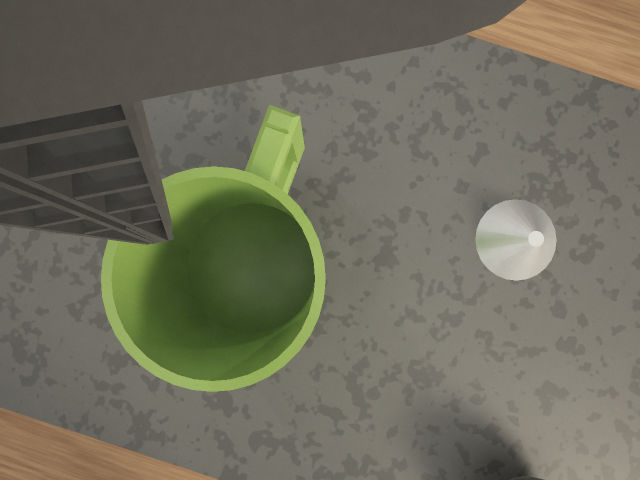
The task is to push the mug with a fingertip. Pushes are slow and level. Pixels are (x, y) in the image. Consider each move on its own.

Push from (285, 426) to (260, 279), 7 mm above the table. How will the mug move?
It slides along with almost no turn.

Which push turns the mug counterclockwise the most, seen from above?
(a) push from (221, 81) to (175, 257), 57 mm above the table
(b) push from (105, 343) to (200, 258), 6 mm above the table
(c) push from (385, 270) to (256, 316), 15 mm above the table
(a)
